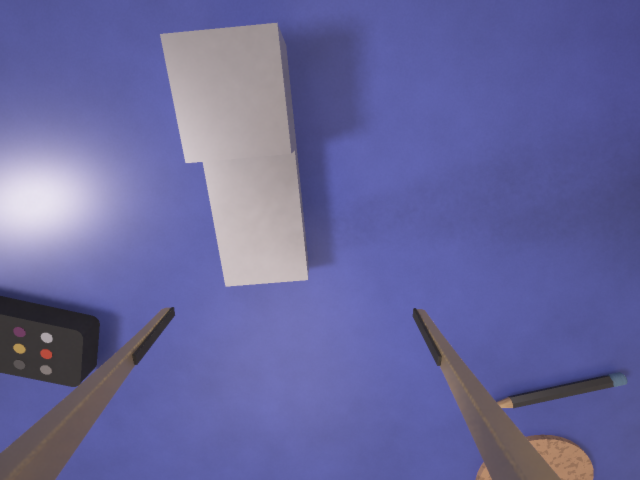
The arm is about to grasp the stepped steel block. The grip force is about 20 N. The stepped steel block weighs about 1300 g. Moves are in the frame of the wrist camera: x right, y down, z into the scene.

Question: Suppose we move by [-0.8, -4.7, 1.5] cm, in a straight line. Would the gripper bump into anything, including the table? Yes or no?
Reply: No

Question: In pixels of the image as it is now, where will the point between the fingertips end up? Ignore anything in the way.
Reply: [278, 205]

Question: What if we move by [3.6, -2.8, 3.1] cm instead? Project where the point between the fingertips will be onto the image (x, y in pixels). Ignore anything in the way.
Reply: [369, 244]

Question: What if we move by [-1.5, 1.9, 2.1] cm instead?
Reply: [266, 342]

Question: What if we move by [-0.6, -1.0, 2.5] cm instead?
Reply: [285, 280]
